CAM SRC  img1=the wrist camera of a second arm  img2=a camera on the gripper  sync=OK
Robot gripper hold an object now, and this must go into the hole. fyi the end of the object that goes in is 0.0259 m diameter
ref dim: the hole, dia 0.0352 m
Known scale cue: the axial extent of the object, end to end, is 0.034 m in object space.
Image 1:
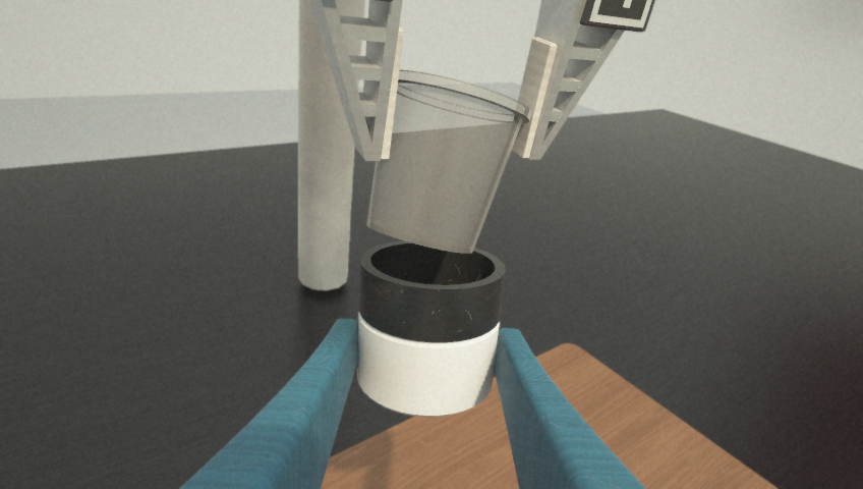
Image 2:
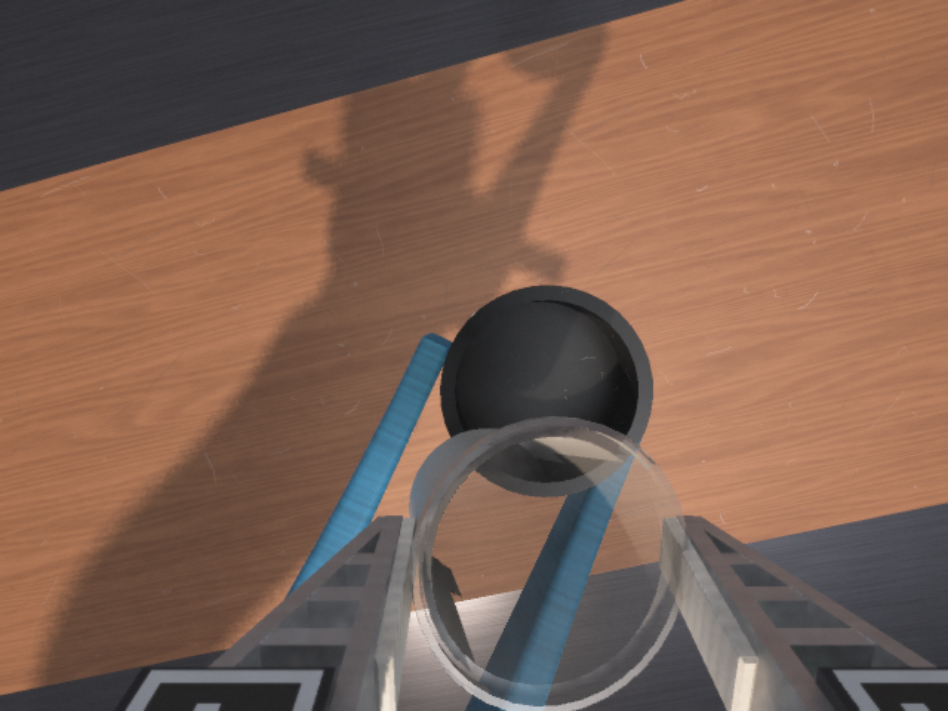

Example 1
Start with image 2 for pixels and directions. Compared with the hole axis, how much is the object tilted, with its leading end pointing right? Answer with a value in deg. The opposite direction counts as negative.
-14
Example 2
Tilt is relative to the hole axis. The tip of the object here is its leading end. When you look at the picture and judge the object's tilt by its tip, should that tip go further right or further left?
The tip should go further right.
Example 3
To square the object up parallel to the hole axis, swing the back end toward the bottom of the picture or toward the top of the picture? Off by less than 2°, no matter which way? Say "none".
down
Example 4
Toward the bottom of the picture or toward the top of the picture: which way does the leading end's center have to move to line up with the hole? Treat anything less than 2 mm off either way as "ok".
up
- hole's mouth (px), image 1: (432, 261)
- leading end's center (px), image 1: (420, 237)
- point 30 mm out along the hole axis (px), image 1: (440, 155)
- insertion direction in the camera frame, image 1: [-0.07, 0.95, 0.30]
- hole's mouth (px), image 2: (546, 392)
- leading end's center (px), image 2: (483, 504)
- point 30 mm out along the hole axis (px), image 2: (572, 417)
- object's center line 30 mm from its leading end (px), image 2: (546, 554)
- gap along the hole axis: 13 mm
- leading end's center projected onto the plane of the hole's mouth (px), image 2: (482, 483)
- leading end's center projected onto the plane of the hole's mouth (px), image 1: (416, 289)
